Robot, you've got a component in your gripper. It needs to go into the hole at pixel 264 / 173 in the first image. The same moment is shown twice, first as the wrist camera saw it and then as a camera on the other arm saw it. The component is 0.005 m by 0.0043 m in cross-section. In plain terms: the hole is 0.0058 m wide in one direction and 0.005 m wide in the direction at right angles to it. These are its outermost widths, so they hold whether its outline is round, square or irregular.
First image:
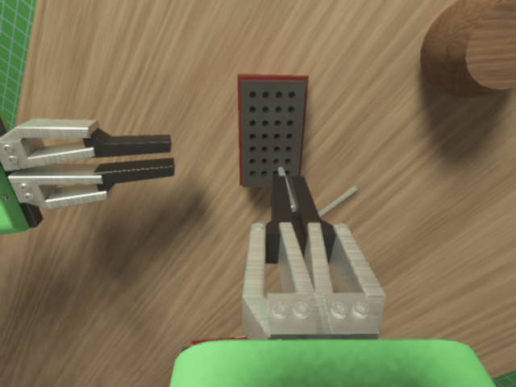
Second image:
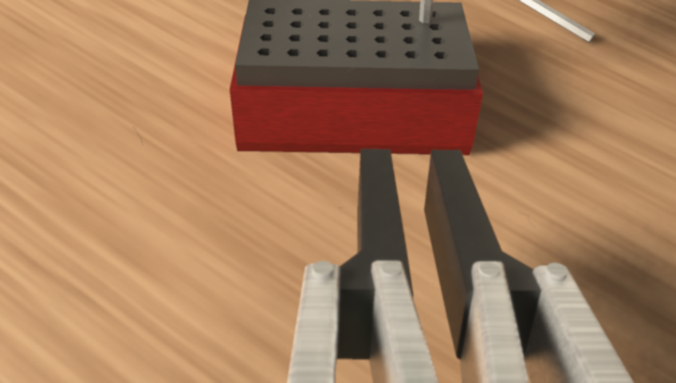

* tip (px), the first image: x=280, y=169
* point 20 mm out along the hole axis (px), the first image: x=265, y=182
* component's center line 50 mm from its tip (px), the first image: x=287, y=192
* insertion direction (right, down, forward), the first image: [-0.05, -0.45, 0.89]
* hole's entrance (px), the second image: x=438, y=40
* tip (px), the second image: x=425, y=20
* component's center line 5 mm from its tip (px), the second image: x=426, y=9
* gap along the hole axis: 0 mm
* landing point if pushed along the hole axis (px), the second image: x=425, y=21
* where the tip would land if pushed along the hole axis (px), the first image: x=280, y=169
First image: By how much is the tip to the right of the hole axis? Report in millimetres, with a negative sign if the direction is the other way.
+15
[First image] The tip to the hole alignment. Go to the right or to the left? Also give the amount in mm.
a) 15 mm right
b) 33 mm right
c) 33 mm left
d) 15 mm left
d
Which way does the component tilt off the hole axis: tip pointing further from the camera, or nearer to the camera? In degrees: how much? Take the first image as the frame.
further, 3°
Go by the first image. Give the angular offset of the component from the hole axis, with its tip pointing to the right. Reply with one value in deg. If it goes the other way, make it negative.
+1
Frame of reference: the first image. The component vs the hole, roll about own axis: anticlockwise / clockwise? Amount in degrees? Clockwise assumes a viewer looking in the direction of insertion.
Hard to tell from this view: probably between 14° clockwise and 15° anticlockwise. A closer look or another angle would help.
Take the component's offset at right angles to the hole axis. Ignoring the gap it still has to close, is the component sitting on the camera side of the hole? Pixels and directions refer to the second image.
No
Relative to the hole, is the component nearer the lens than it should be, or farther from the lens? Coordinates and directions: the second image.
Farther
